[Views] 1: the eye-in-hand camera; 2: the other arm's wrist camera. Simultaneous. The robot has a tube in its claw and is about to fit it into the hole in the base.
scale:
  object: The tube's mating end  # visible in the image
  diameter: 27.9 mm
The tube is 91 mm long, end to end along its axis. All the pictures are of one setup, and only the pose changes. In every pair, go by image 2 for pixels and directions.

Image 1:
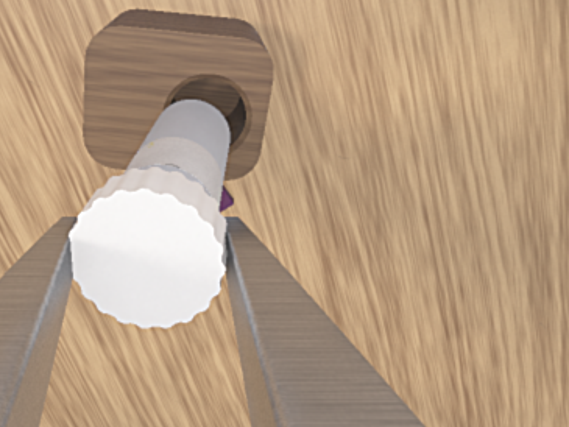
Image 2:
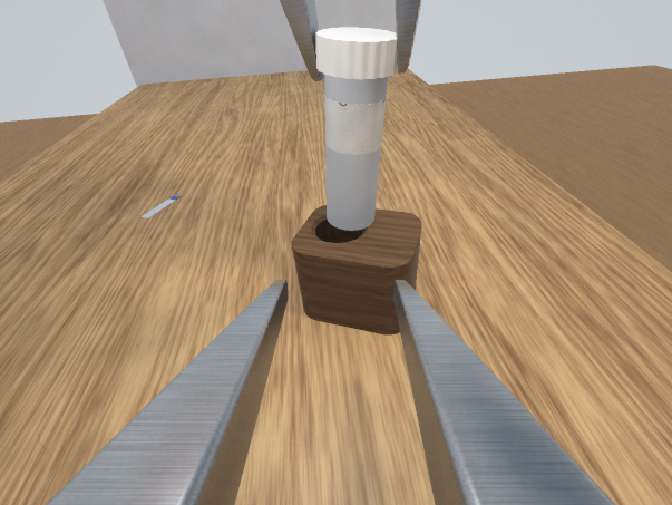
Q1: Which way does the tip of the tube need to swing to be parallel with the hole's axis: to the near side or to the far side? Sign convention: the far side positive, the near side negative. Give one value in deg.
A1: -2.4
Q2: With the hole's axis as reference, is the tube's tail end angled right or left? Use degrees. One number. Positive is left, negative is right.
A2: -4.5

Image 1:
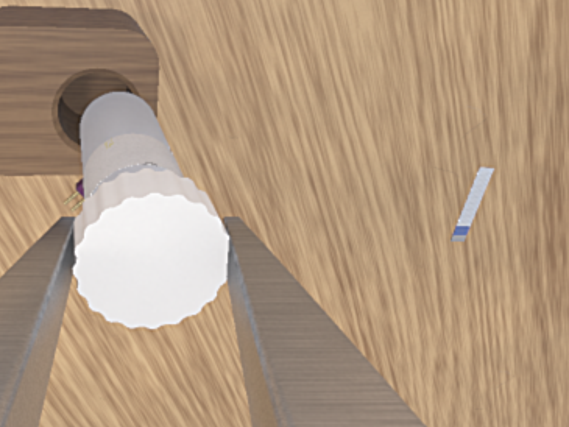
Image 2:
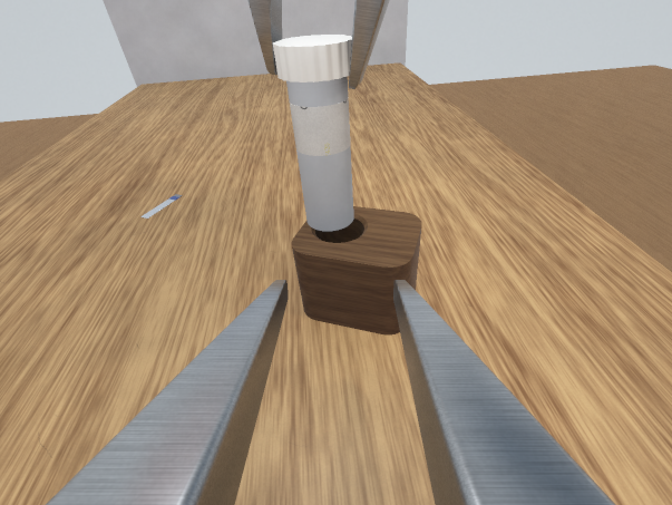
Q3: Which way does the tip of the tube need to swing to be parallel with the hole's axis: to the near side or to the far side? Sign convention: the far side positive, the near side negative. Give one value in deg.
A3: 0.0
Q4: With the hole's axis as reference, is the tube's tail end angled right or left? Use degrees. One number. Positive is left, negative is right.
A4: 0.0

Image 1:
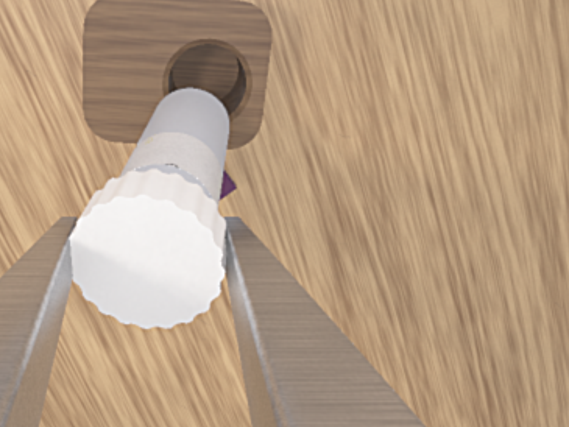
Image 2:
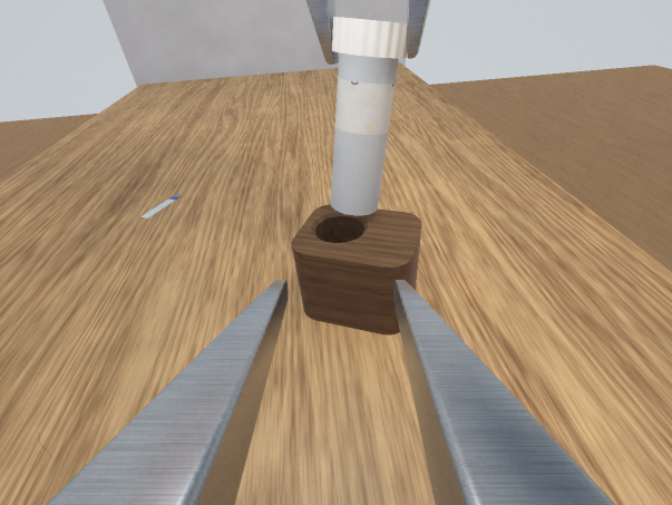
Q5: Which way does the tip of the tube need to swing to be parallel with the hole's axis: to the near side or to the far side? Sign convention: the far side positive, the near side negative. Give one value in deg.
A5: 4.9
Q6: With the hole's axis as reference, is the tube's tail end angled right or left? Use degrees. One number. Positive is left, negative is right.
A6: -7.8

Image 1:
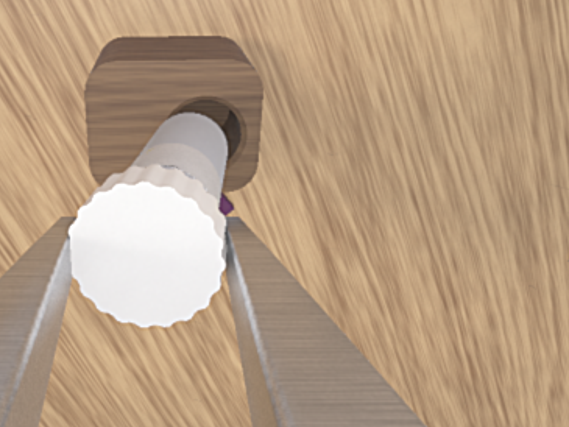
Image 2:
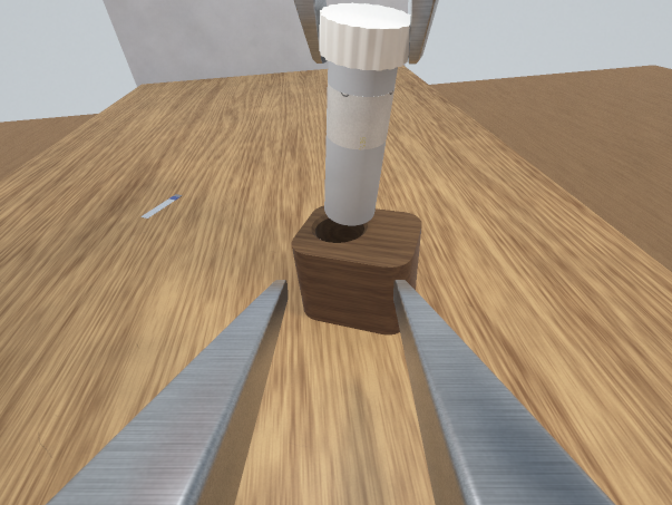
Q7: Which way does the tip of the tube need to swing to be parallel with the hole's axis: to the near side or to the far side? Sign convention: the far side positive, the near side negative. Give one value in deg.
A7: -8.5
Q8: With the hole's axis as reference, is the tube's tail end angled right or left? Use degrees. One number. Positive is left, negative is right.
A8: -6.5

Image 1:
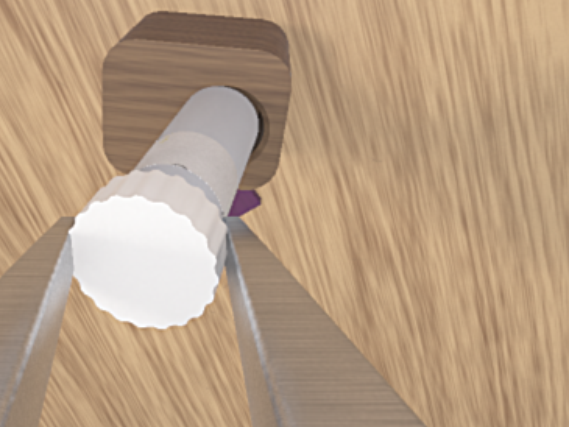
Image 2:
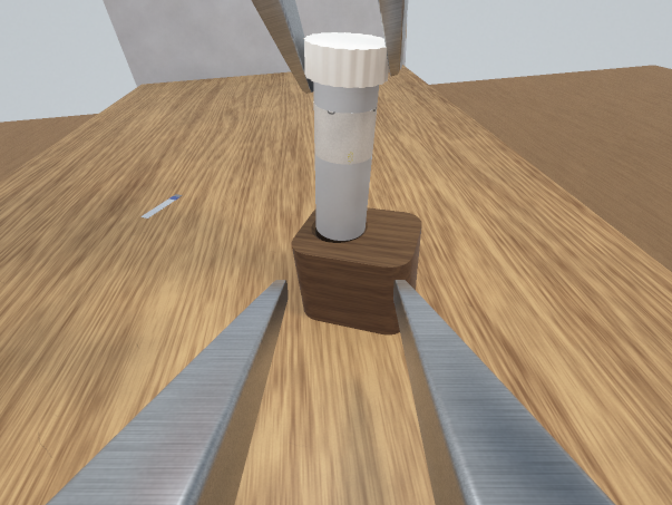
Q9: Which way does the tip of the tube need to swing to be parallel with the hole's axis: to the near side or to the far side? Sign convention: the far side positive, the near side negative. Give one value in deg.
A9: -2.7
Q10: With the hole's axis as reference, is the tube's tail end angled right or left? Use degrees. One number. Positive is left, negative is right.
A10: -5.5
